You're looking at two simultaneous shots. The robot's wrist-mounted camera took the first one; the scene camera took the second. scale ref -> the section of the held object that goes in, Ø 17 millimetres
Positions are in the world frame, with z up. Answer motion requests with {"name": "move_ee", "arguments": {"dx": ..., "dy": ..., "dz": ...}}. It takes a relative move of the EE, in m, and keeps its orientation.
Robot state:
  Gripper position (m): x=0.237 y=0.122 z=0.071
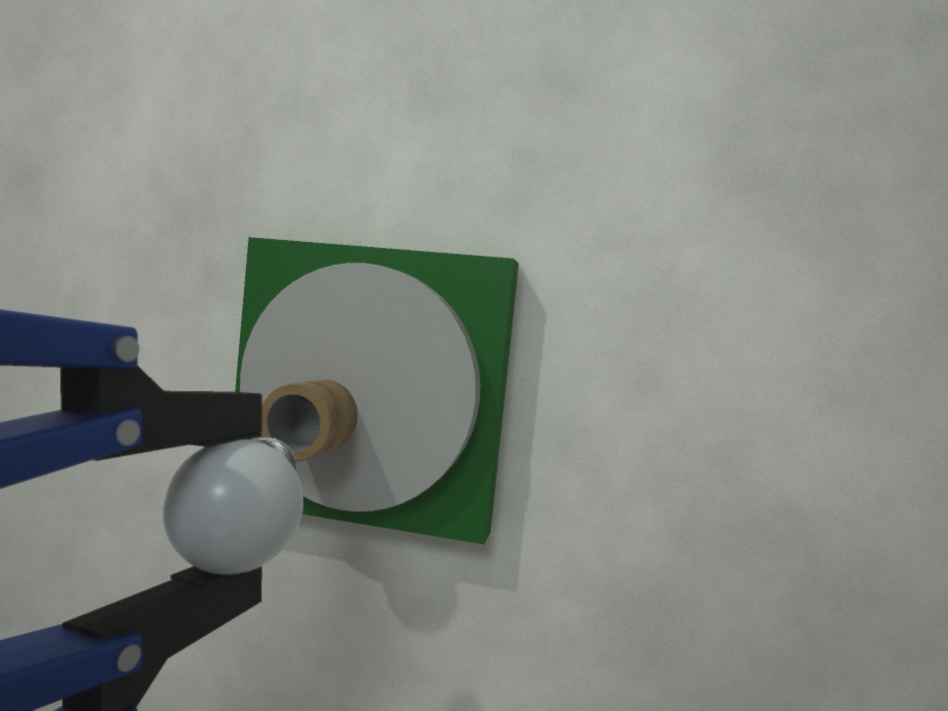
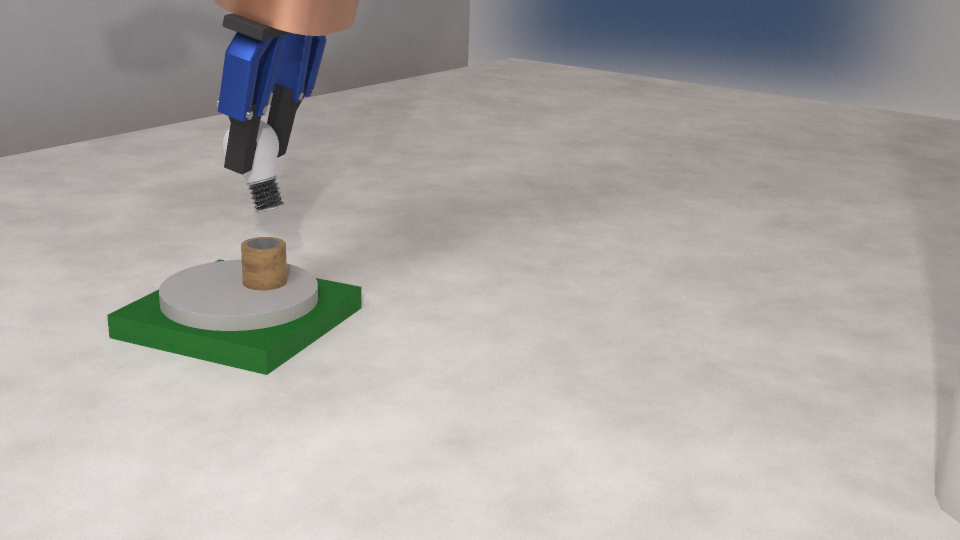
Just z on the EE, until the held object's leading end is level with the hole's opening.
{"name": "move_ee", "arguments": {"dx": 0.000, "dy": 0.000, "dz": -0.017}}
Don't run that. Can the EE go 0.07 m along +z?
{"name": "move_ee", "arguments": {"dx": 0.000, "dy": 0.000, "dz": 0.070}}
